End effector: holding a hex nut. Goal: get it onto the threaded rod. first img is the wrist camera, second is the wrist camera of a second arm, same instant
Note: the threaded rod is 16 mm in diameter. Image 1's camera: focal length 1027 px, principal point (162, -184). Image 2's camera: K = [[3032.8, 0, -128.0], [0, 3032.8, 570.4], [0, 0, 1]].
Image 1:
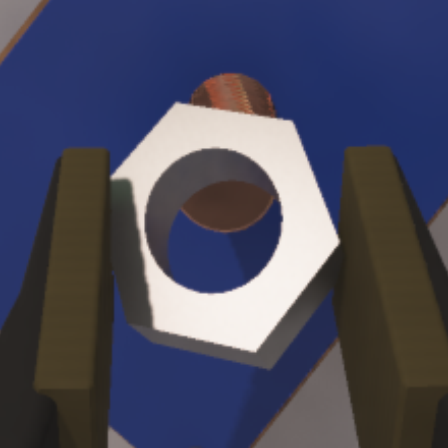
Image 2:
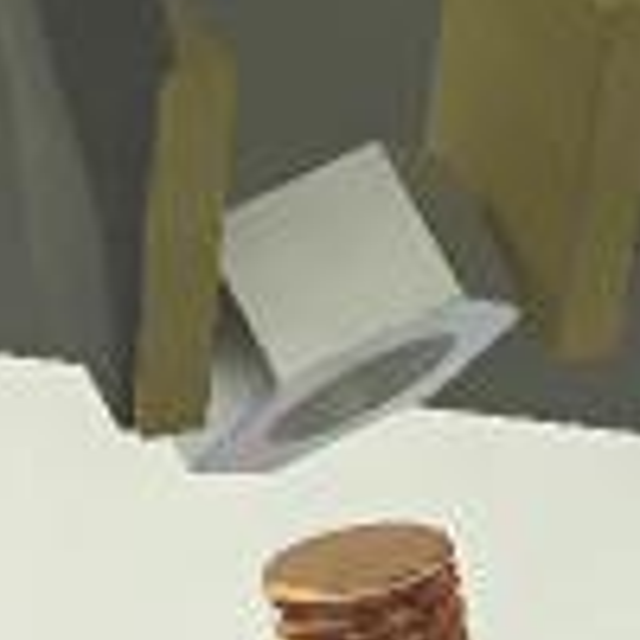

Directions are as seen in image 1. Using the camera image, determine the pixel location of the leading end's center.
(230, 246)
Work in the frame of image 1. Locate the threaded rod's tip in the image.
(223, 178)
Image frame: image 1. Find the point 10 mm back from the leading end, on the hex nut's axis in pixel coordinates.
(217, 225)
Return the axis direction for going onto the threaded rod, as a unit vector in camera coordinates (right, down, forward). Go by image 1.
[0.10, 0.04, 0.99]
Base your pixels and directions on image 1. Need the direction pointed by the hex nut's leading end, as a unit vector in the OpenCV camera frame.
[0.21, 0.57, 0.79]
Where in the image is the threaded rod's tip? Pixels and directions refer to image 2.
(355, 554)
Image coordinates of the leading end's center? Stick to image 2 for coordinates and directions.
(361, 390)
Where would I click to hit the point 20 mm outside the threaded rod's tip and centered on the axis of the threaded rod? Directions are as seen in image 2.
(308, 315)
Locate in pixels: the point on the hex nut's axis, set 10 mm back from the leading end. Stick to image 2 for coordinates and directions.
(301, 280)
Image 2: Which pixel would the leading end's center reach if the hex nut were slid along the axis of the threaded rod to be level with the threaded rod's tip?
(394, 561)
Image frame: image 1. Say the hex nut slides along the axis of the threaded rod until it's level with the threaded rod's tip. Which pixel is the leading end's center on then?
(234, 208)
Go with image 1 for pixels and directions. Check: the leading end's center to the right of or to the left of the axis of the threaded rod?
right
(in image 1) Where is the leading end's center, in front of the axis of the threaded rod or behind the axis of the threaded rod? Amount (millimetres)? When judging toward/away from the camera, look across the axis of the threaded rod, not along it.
behind, 3.9 mm
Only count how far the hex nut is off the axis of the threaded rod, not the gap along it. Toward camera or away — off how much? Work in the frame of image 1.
3.9 mm away from the camera.
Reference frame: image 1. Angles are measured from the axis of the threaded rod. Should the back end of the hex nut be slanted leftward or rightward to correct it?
It should be slanted rightward.
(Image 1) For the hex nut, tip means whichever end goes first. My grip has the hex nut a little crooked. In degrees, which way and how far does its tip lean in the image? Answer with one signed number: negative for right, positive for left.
-11°
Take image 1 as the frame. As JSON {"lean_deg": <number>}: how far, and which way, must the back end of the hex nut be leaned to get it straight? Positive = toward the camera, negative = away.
{"lean_deg": -32}
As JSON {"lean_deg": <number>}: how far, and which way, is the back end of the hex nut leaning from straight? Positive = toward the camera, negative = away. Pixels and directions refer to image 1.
{"lean_deg": 32}
